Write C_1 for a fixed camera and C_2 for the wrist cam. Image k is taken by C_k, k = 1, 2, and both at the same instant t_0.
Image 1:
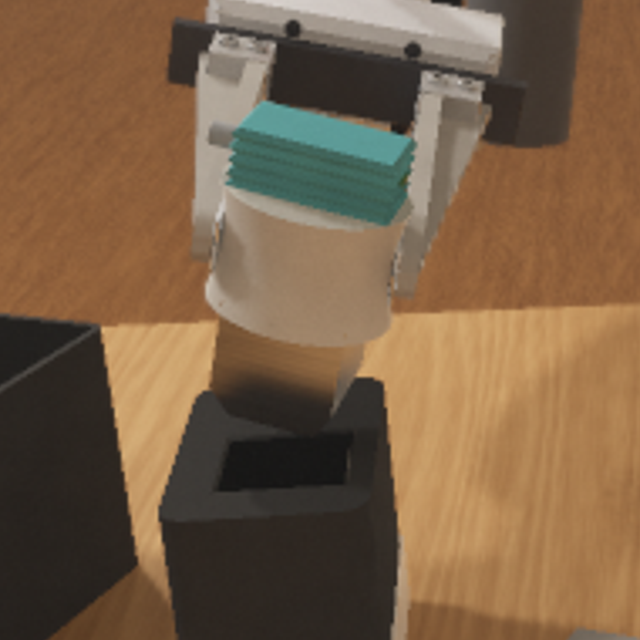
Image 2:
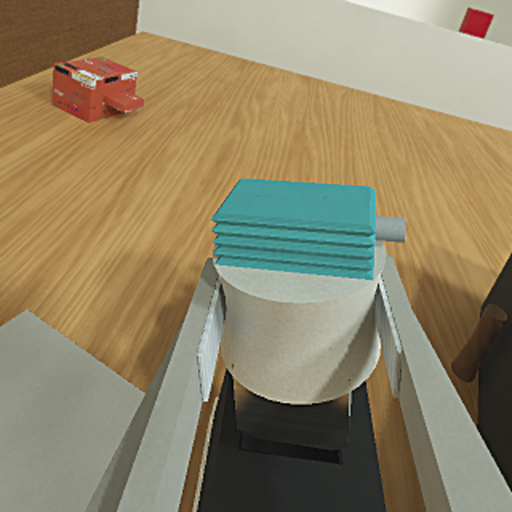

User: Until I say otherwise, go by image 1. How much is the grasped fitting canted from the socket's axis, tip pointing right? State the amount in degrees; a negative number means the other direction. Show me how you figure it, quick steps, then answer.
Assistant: Tip at x=282, y=407
50 mm back along its center line: x=312, y=219
If it were straight, that would be at x=258, y=209
The difference has a component of 52.9 px right
At about 4.33 px/mm, that's 52.9 / 4.33 = 12.2 mm
Its tail end leans asin(12.2 / 50) = 14° that way, so its tip points left
Answer: -14

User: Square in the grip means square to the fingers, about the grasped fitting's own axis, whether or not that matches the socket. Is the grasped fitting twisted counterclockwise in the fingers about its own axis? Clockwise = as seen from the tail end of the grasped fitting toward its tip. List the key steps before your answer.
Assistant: Across its tip, its midline runs from x=240, y=395 to x=323, y=418
Square in the fingers, that would run from x=238, y=399 to x=325, y=414
So it's rolled about 10° clockwise
Answer: no

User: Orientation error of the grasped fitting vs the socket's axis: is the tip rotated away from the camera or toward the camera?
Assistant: away

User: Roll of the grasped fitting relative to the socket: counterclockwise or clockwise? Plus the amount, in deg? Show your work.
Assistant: Across its tip, its midline runs from x=240, y=395 to x=323, y=418
Matched to the socket, that would run from x=238, y=399 to x=325, y=414
So it's rolled about 11° clockwise
Answer: clockwise, 11 degrees

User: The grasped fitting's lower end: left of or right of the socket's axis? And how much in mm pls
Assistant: right, 0.8 mm

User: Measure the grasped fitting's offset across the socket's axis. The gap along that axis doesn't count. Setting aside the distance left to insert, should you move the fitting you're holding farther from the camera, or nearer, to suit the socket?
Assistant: Nearer

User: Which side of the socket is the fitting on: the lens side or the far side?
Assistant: the far side

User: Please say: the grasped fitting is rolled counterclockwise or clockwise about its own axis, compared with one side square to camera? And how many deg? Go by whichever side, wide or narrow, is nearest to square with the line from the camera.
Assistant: clockwise, 12 degrees
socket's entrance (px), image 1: x=285, y=459
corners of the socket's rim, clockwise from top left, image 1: x=230, y=438, x=351, y=430, x=343, y=482, x=215, y=490
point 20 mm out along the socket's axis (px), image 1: x=275, y=383
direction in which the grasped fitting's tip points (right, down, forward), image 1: [-0.17, 0.86, 0.48]
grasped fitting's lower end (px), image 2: x=301, y=409
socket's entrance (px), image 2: x=292, y=404
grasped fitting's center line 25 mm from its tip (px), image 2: x=300, y=344
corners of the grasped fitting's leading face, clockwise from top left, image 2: x=275, y=374, x=339, y=383, x=332, y=450, x=258, y=438
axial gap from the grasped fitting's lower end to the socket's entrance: 10.3 mm
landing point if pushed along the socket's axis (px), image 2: x=292, y=430
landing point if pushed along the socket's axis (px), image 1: x=286, y=445
